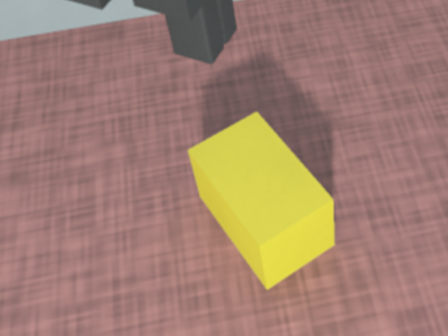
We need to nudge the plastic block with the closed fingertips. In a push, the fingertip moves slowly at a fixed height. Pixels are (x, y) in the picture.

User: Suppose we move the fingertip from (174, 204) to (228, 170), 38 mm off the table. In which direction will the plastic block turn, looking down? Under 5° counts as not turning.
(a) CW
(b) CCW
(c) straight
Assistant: a

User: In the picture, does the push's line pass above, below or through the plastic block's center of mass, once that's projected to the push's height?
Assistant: Above it

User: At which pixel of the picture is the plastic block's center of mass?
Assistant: (261, 197)

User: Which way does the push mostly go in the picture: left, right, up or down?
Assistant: right
